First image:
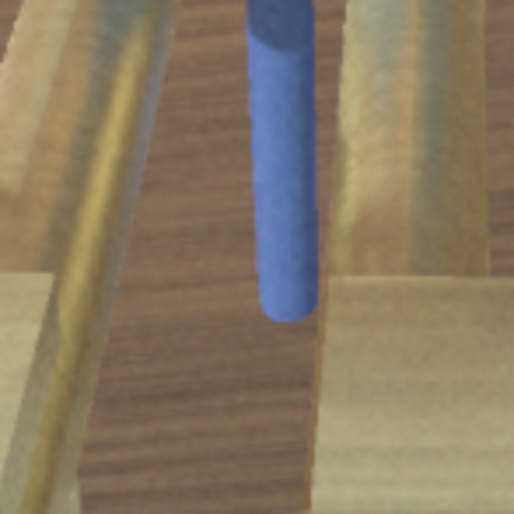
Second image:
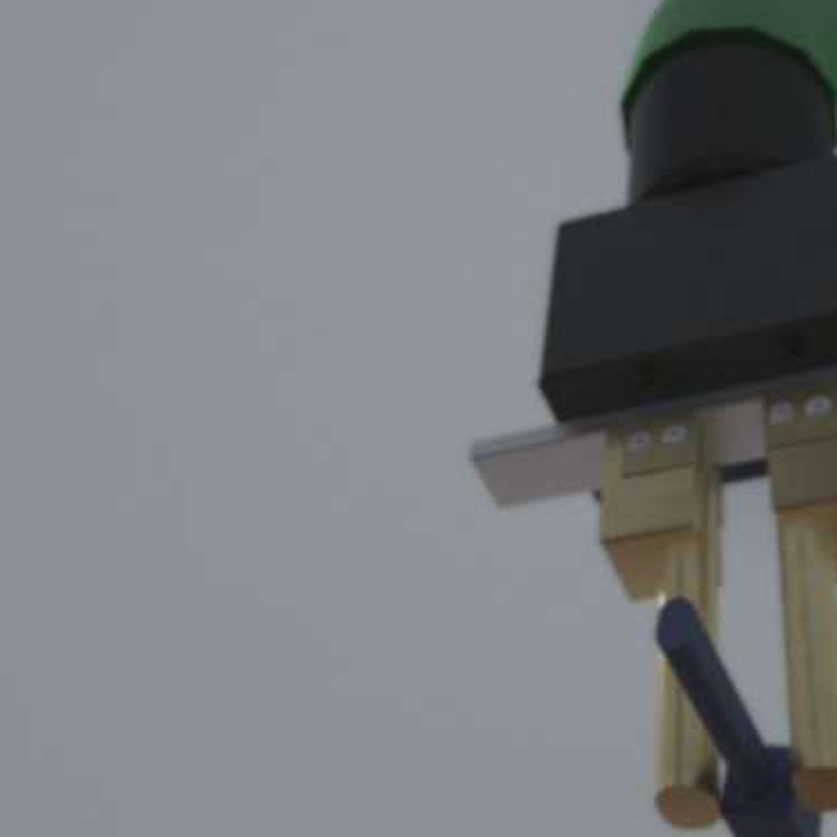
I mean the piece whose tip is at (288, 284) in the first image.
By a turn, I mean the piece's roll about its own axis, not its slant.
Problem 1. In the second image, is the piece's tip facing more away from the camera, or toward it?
Toward

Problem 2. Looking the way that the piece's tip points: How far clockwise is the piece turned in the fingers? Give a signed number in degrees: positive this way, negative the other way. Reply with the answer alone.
-10

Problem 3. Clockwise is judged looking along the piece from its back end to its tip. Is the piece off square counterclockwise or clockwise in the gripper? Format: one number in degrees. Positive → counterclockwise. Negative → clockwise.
10

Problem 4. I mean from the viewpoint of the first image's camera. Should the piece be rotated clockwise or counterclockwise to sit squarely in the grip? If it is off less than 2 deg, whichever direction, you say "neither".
Clockwise

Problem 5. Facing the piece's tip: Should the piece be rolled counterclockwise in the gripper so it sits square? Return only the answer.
Yes
